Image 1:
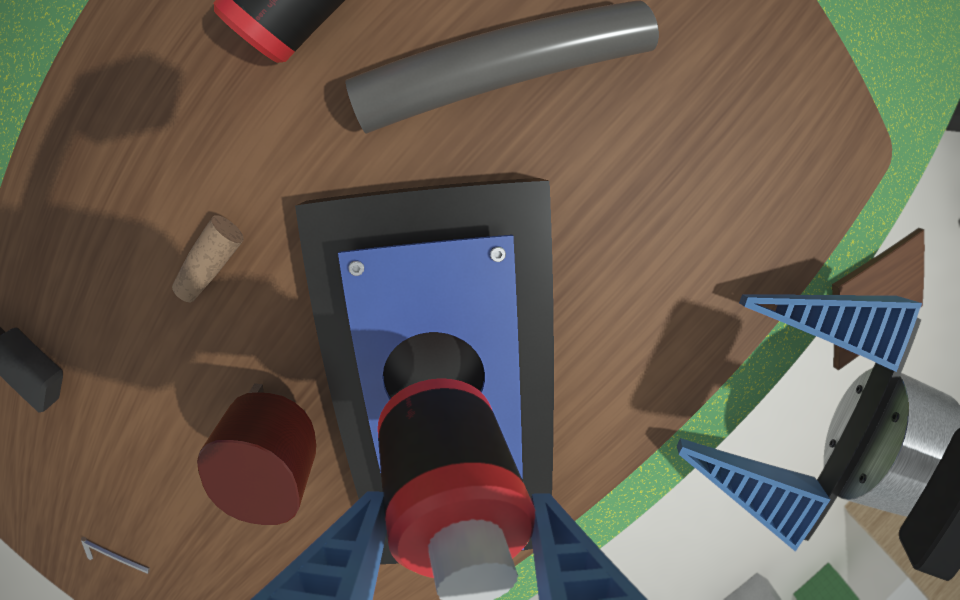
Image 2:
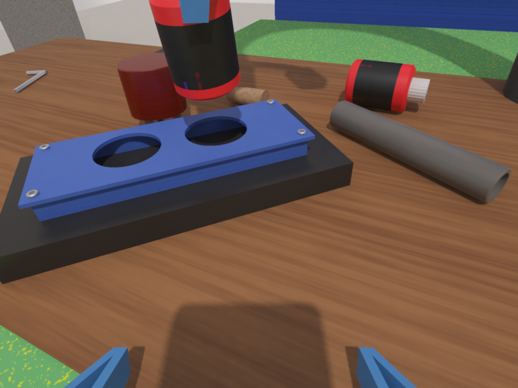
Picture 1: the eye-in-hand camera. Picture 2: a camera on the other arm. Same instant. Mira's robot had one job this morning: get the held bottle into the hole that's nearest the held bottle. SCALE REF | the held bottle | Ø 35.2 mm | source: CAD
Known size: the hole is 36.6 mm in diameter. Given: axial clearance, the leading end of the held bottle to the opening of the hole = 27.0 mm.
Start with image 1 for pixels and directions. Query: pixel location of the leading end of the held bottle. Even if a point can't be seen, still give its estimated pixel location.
(435, 423)

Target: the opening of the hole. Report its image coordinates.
(433, 379)

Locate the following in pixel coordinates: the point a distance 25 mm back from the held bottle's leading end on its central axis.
(449, 481)

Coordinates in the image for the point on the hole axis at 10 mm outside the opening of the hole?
(434, 393)

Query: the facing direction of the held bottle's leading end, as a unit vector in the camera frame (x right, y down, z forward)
[-0.22, -0.39, 0.89]

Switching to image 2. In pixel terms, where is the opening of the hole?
(216, 130)

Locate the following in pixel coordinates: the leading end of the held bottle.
(208, 84)

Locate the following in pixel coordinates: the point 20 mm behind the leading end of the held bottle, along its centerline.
(200, 47)

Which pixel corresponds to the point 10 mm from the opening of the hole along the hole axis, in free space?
(213, 114)

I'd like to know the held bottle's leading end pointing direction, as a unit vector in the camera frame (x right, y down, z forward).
[0.09, 0.68, 0.73]

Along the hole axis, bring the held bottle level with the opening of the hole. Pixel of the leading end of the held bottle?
(214, 130)

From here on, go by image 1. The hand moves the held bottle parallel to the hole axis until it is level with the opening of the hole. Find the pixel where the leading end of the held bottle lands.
(433, 380)

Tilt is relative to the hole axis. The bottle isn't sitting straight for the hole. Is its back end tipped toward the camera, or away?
Away

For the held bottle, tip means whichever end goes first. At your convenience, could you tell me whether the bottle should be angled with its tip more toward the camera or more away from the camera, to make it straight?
Away

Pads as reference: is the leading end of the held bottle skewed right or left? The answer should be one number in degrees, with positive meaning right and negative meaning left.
-13.0

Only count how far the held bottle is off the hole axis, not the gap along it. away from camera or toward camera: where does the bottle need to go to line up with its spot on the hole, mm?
toward camera, 1 mm

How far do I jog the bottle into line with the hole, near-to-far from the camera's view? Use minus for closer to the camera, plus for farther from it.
-1 mm

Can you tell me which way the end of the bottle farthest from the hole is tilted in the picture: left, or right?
Right

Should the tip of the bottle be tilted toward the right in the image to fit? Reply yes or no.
yes

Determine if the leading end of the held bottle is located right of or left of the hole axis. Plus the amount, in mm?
0 mm
